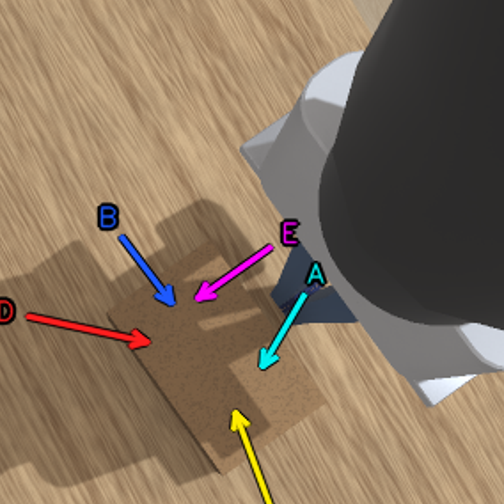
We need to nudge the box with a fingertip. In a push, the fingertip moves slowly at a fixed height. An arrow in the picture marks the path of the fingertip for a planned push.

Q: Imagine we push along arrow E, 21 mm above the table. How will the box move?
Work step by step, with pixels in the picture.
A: The push goes from [270, 247] to [198, 298].
In the picture, it goes mostly left.
The center of mass is at [212, 358].
The push's line passes above the center of mass.
Pushing left, above the center of mass, turns it counterclockwise.
Answer: It slides, and turns counterclockwise by about 20° (seen from above).
